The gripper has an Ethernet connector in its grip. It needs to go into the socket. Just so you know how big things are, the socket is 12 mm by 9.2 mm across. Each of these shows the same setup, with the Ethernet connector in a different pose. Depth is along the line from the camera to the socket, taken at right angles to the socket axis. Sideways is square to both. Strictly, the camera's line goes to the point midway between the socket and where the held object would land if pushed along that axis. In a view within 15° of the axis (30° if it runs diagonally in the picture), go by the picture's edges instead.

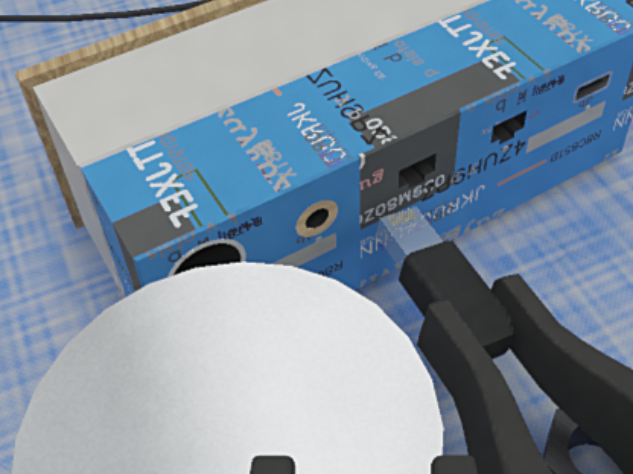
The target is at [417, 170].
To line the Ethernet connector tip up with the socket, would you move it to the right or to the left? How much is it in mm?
Right, 13 mm
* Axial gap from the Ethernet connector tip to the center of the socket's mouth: 4 mm

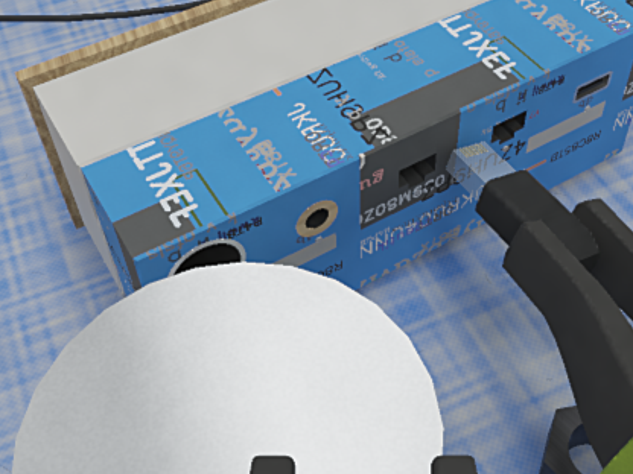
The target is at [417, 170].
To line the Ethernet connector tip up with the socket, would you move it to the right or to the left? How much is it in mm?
Left, 12 mm
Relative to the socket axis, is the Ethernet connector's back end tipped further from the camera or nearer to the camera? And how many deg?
Further, 1°
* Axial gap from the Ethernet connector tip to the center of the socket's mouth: 2 mm

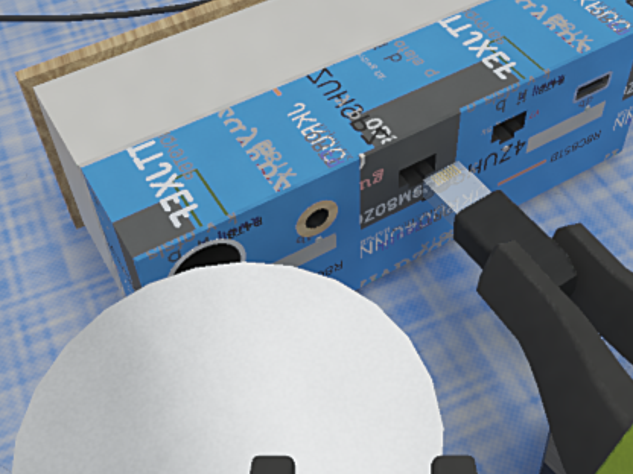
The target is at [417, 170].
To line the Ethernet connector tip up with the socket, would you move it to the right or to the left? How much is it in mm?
Left, 3 mm
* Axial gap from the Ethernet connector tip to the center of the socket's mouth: 5 mm

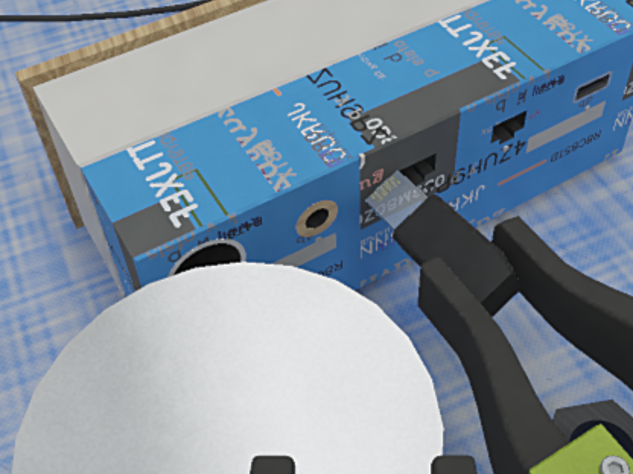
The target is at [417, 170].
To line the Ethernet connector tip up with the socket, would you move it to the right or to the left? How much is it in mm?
Right, 10 mm
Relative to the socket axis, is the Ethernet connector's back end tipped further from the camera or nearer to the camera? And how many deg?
Nearer, 6°
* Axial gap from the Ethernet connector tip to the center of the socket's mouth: 2 mm

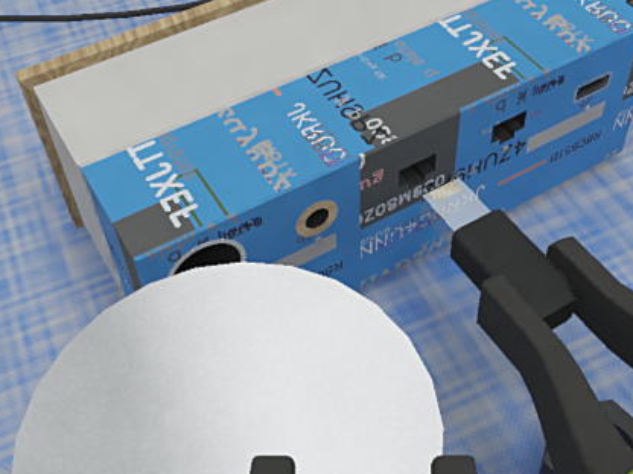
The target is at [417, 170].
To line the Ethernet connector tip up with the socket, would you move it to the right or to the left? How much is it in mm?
0 mm
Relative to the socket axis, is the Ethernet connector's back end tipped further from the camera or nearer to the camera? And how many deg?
0°
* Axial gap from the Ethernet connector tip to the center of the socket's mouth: 10 mm

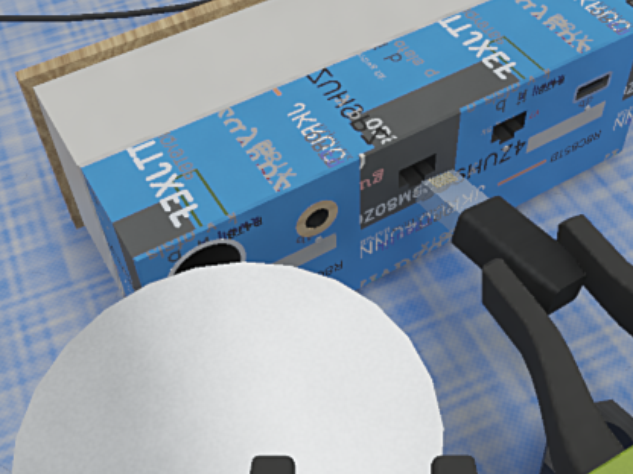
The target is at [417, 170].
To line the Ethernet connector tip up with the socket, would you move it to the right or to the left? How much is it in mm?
Left, 1 mm
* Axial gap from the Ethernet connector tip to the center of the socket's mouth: 8 mm
